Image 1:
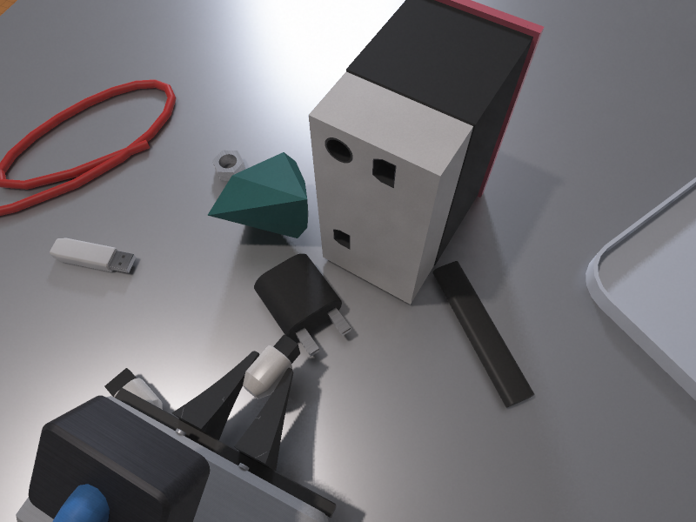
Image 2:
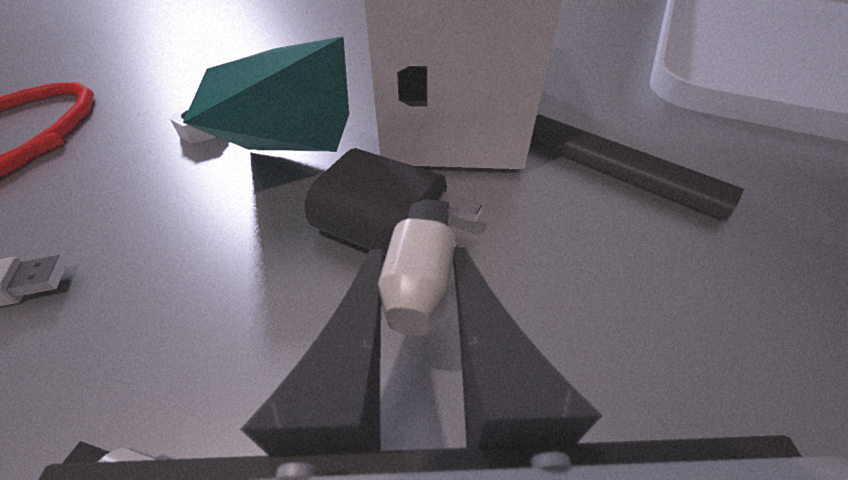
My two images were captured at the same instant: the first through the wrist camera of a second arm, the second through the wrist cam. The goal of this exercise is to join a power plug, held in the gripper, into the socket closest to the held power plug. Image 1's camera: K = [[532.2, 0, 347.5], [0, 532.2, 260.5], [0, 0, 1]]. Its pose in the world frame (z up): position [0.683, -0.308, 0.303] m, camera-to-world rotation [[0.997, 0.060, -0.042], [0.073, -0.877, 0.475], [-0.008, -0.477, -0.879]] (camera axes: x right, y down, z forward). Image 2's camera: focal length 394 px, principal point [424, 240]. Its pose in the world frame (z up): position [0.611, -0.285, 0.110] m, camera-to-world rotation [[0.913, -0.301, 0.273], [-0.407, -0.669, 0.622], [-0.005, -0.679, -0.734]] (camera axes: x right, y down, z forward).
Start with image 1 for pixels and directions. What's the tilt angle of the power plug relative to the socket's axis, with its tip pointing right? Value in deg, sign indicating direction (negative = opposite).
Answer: 6

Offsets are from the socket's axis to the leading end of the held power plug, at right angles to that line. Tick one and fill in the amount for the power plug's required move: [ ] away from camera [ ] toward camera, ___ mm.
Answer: Toward camera, 2.5 mm
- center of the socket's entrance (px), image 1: [341, 238]
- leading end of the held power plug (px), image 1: [292, 343]
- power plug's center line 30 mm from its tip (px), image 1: [254, 387]
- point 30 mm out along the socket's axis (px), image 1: [313, 278]
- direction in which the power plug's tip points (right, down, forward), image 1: [0.61, -0.70, 0.38]
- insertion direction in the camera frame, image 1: [0.52, -0.75, 0.40]
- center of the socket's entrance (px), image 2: [412, 86]
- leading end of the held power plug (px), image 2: [429, 219]
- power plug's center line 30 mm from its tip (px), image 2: [410, 311]
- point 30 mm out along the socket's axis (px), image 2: [405, 129]
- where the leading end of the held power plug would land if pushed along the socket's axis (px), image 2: [438, 101]
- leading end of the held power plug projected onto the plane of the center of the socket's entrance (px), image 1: [356, 250]
